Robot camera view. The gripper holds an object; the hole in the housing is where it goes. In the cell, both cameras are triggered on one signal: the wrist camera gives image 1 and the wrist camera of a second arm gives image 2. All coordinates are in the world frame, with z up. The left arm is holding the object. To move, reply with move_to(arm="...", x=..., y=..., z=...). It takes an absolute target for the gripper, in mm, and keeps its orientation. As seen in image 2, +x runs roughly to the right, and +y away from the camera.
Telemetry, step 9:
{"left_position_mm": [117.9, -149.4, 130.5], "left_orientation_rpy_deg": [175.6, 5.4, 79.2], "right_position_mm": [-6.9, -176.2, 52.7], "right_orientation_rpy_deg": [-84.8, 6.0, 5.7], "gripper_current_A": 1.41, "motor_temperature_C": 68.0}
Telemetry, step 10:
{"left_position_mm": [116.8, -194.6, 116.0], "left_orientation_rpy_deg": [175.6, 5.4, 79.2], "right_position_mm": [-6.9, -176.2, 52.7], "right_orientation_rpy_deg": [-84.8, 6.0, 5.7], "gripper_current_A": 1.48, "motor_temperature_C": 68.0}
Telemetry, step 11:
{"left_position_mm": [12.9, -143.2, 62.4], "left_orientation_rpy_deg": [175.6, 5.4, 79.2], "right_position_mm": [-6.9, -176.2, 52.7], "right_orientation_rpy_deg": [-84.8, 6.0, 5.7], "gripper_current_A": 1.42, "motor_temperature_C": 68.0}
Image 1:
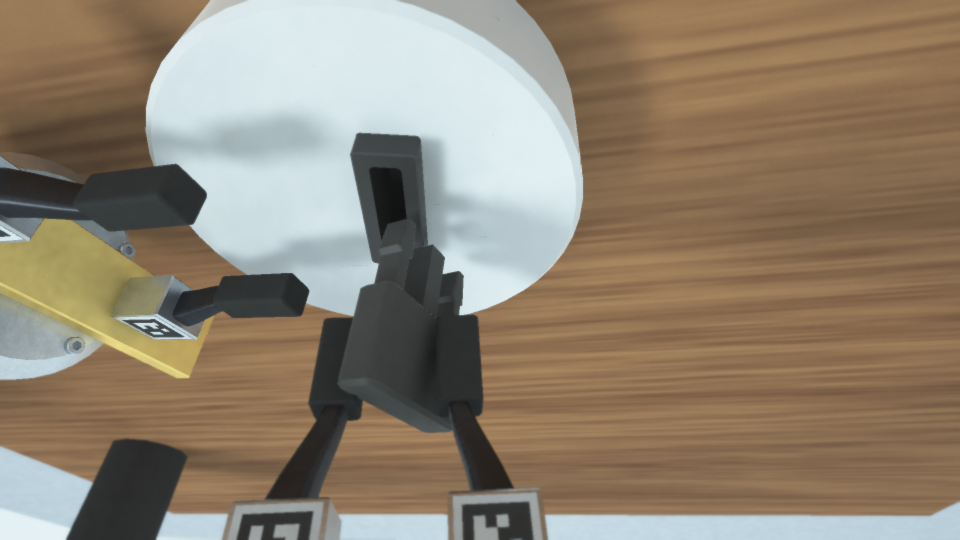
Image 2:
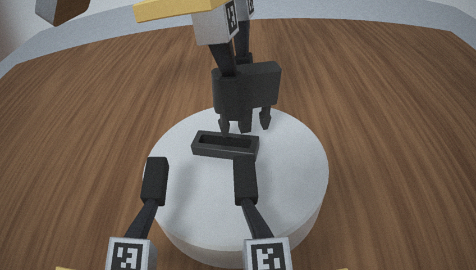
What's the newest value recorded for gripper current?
1.42 A

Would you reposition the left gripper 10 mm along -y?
move_to(arm="left", x=12.9, y=-153.2, z=62.4)

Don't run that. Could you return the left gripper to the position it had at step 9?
move_to(arm="left", x=117.9, y=-149.4, z=130.5)

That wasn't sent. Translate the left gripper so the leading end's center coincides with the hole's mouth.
move_to(arm="left", x=1.1, y=-150.2, z=59.9)
